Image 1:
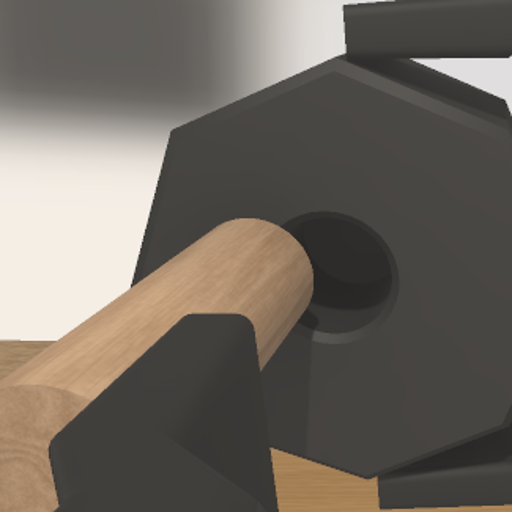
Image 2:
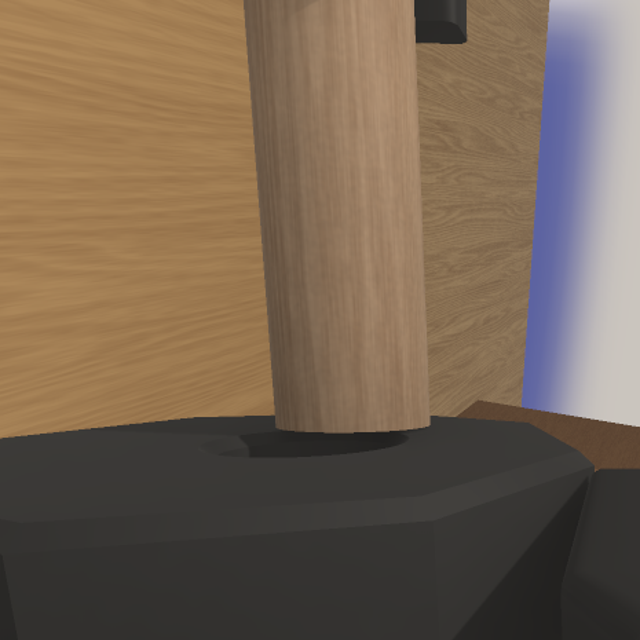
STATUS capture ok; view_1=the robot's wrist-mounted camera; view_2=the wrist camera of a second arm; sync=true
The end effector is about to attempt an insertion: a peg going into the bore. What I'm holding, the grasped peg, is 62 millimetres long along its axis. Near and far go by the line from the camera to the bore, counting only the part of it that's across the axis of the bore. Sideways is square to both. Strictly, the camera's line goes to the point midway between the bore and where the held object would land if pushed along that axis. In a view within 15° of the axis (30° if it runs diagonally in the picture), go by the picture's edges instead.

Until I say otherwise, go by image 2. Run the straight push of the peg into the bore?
Not yet. Shift the peg 0.5 cm to the left and 1.0 cm nearer to the camera. Then push it straight in.
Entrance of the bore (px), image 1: (329, 279)
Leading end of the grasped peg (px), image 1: (254, 276)
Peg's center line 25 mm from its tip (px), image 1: (197, 333)
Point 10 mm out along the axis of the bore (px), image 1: (317, 300)
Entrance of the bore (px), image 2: (309, 441)
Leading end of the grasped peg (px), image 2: (355, 425)
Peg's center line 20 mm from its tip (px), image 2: (346, 265)
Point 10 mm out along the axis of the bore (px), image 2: (301, 353)
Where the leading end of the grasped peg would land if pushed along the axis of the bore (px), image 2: (356, 428)
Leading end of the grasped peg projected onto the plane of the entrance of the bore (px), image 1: (255, 275)
